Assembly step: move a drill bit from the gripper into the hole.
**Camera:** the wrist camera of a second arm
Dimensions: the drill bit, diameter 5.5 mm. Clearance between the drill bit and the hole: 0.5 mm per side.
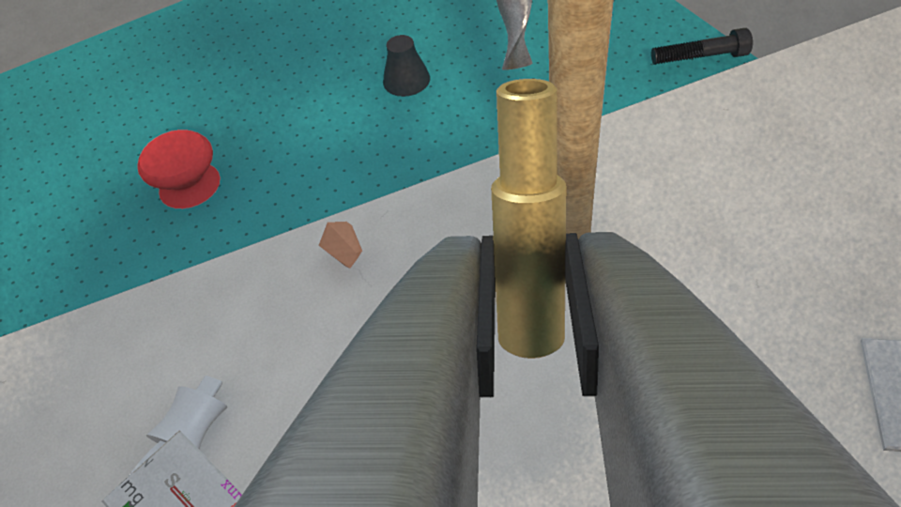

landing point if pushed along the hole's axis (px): (517, 85)
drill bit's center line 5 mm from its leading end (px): (515, 32)
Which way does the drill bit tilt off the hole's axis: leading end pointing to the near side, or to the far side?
near side
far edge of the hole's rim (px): (526, 80)
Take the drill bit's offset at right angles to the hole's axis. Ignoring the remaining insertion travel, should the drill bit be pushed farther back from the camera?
No.
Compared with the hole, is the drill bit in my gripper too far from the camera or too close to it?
It's too far from the camera.
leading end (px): (517, 66)
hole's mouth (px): (526, 87)
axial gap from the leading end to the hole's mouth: 2.9 mm
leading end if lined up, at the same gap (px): (526, 68)
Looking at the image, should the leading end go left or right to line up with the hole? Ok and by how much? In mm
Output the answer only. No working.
right, 1.3 mm
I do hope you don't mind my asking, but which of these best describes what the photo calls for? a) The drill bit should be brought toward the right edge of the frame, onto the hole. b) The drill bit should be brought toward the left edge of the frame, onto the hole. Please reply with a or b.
a
